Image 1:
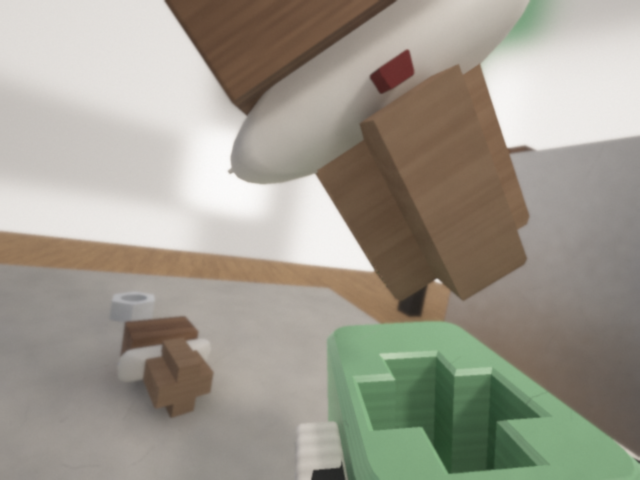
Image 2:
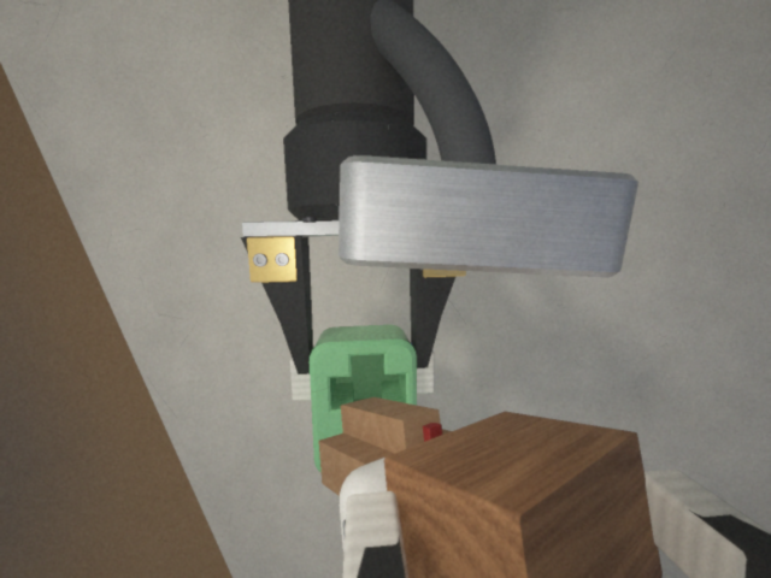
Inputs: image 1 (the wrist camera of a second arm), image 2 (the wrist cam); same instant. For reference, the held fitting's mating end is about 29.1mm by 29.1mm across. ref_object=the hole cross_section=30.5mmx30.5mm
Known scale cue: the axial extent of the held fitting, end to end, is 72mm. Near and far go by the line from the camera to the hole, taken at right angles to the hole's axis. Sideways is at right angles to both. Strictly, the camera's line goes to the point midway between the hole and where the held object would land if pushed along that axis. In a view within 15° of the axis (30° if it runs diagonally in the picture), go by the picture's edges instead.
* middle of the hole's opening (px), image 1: (440, 393)
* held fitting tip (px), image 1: (446, 252)
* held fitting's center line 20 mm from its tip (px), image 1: (406, 169)
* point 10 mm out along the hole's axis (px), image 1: (442, 345)
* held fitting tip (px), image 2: (360, 446)
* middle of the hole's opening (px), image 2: (368, 392)
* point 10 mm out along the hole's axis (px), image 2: (369, 403)
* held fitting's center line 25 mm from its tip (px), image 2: (409, 467)
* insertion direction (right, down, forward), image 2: [-0.08, -0.10, 0.99]
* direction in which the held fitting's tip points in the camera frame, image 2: [-0.58, 0.15, 0.80]
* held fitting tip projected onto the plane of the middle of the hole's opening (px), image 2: (359, 408)
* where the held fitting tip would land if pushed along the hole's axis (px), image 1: (442, 373)
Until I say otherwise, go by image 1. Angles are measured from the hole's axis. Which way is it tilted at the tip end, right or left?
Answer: right
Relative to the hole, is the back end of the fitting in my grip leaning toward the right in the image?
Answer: No
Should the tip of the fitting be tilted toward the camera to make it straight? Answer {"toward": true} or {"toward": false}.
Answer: {"toward": true}
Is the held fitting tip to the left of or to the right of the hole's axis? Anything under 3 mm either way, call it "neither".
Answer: neither
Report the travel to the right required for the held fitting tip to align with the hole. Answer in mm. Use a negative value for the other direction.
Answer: 0
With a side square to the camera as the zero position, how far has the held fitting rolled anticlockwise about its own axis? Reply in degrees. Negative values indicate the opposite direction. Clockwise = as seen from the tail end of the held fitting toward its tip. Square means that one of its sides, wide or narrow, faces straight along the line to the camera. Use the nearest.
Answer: +19
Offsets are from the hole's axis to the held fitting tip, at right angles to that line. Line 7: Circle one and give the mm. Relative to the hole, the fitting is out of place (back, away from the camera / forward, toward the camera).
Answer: Back, away from the camera, 7 mm
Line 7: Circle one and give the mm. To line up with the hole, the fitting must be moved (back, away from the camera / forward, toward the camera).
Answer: Forward, toward the camera, 7 mm
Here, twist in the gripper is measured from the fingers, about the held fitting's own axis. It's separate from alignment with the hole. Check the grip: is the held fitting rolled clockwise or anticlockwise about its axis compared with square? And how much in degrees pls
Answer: anticlockwise, 4°
